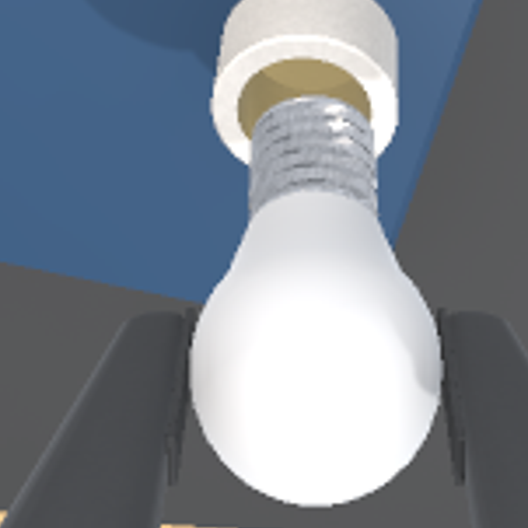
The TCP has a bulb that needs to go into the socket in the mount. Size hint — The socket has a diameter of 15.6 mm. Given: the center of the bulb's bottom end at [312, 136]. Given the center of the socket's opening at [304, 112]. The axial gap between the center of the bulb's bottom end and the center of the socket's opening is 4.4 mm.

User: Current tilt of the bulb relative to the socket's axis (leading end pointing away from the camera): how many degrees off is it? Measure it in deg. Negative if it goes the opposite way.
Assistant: -6.4

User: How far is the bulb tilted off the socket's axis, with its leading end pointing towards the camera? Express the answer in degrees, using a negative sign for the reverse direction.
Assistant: 6.4

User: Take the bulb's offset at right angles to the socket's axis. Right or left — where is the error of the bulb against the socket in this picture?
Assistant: Right

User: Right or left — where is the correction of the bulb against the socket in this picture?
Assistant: Left

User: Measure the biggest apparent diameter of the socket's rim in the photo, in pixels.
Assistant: 135

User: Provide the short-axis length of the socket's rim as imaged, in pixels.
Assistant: 107

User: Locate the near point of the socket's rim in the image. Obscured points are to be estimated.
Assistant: [308, 58]

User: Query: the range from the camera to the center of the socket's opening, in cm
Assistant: 16.3 cm

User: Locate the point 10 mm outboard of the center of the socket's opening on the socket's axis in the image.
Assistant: [299, 172]

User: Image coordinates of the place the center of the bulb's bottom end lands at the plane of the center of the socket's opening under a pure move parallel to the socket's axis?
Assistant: [314, 111]
